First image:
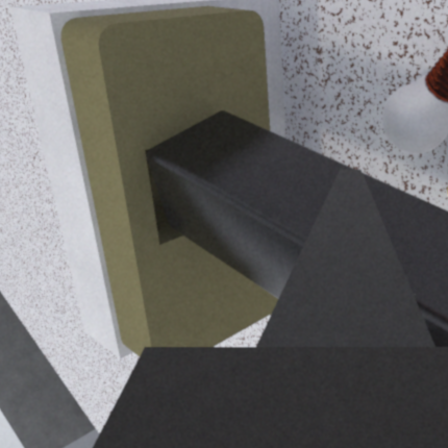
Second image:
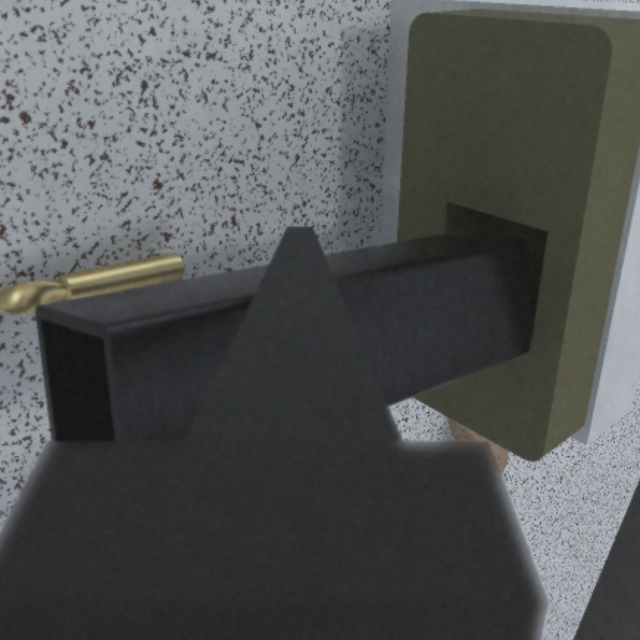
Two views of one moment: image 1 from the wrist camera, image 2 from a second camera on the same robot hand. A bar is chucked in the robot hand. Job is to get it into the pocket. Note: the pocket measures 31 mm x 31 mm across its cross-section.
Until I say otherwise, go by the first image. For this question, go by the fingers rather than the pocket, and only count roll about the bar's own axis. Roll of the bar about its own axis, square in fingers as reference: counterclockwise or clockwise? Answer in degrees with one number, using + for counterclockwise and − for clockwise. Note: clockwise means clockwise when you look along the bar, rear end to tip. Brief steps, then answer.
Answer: Across its tip, its midline runs from (158, 193) to (235, 148)
Square in the fingers, that would run from (156, 183) to (236, 158)
So it's rolled about 14° counterclockwise
Answer: 14
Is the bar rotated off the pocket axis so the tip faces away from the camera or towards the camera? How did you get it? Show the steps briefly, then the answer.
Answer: If it were straight, the bar would be seen about 38° from end-on
It's seen about 43° from end-on
Its rear end leans 43 - 38 = 5° away from the camera, so its tip points towards the camera
Answer: Towards
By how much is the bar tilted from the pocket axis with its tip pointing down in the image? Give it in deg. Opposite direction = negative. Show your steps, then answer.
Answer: Tip at (198, 169)
50 mm back along its center line: (313, 233)
If it were straight, that would be at (312, 213)
The difference has a component of 18.4 px down in the image
At about 3.77 px/mm, that's 18.4 / 3.77 = 4.9 mm
Its rear end leans asin(4.9 / 50) = 6° that way, so its tip points up in the image
Answer: -6
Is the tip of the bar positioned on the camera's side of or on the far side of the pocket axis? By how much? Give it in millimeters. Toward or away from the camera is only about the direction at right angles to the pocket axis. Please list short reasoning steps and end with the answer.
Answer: The first image: tip at (198, 169), pocket at (195, 184)
The second image: tip at (479, 292), pocket at (488, 271)
Let g be the gap along the axis, d the offset away from the first image's camera, and s the offset downward in the first image
s ≈ -4.8 mm
In the first image it looks -1.0 mm out along the axis: 0.62 g + 0.78 d + 0.02 s = -1.0
In the second image it looks 4.3 mm across the axis (down is positive): -0.95 d - 0.32 s = 4.3
Solving: g = 2.2 mm, d = -2.9 mm
Answer: Camera's side, 2.9 mm
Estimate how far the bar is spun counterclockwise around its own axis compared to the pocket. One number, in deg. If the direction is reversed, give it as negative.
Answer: 14
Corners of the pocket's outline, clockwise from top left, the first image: (144, 150), (230, 127), (238, 214), (159, 245)
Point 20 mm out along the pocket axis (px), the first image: (235, 201)
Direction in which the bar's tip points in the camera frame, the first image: [-0.75, -0.38, 0.53]
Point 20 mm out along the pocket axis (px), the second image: (439, 292)
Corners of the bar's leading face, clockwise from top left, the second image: (433, 234), (529, 238), (530, 355), (437, 338)
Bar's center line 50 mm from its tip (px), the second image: (345, 328)
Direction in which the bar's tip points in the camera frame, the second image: [0.75, -0.16, 0.64]
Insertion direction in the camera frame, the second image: [0.75, -0.28, 0.60]
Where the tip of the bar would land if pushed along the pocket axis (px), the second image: (485, 289)
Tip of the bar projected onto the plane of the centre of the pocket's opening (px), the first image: (194, 168)
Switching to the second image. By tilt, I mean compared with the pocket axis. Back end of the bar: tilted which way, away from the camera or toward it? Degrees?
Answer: Toward the camera, 4°
